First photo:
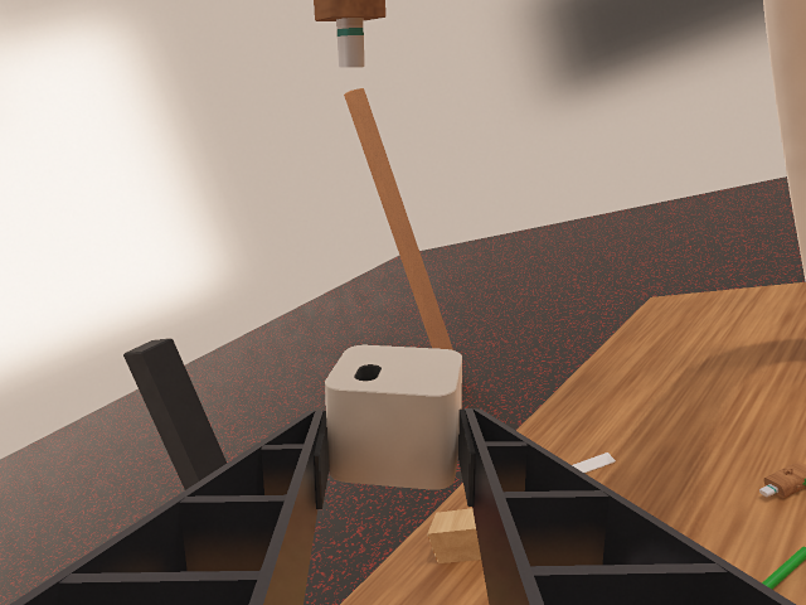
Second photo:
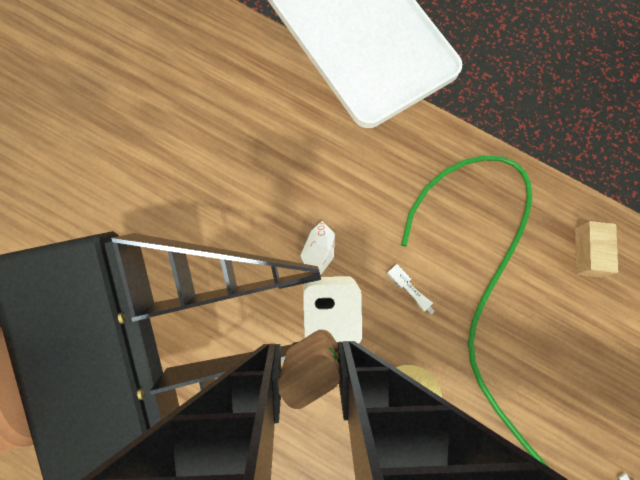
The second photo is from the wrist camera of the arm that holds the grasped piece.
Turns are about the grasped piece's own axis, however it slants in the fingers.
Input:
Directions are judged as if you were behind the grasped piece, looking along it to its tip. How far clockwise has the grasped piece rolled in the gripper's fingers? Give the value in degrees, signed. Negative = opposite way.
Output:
-31.5
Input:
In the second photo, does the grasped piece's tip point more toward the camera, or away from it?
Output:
away
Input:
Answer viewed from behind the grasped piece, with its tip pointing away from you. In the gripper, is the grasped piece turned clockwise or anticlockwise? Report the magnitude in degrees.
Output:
anticlockwise, 31.5 degrees
